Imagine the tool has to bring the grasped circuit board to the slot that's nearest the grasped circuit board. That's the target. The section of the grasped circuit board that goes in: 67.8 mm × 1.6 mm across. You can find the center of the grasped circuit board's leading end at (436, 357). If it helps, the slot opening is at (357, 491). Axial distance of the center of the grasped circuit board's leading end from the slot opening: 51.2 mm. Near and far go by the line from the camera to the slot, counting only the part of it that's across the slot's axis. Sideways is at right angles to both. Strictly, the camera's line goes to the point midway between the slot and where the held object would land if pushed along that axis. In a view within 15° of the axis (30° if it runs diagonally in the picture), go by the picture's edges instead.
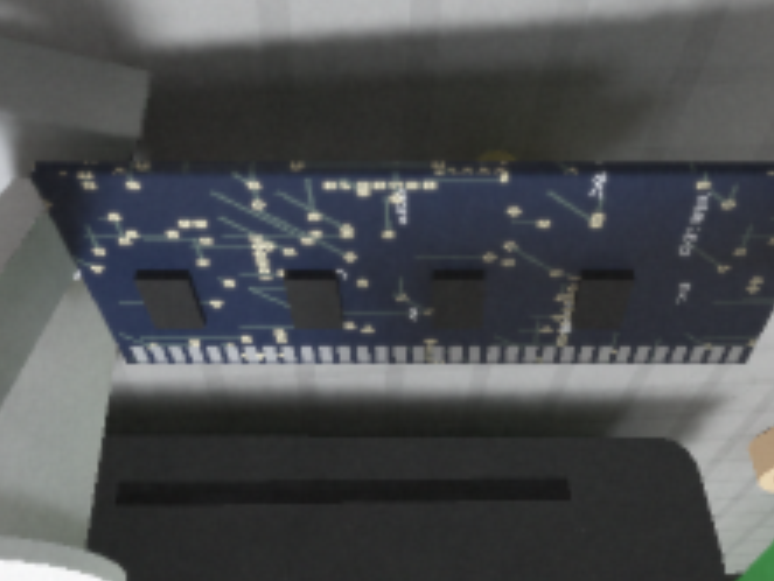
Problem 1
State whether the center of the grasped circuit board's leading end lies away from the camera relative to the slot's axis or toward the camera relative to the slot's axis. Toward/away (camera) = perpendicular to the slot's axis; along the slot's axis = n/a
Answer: Toward

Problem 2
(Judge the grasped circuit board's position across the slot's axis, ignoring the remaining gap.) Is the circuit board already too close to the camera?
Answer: Yes
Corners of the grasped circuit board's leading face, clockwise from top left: (142, 350), (730, 350), (733, 364), (139, 364)
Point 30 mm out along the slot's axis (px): (401, 414)

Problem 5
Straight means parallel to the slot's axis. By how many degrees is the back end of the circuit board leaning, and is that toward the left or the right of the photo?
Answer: 13°, toward the left.
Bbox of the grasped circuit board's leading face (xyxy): [139, 350, 733, 364]

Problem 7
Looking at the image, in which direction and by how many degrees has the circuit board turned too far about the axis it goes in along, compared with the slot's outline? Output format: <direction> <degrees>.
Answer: clockwise 5

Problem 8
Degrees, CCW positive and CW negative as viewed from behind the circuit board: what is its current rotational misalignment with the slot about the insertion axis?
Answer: -5°
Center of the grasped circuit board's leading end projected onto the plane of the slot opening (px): (350, 504)
